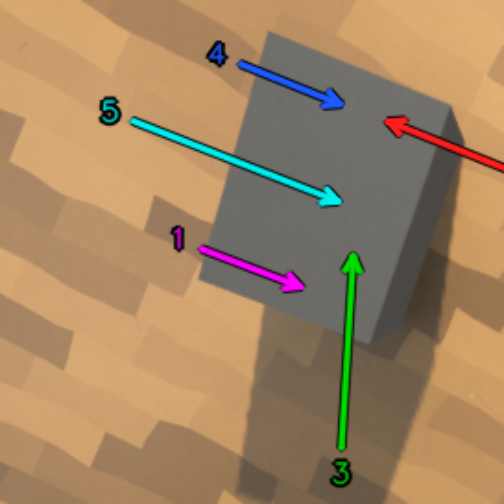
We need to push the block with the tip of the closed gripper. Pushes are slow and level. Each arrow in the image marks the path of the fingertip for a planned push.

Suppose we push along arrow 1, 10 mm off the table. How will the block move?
It slides, and turns counterclockwise by about 30° (seen from above).
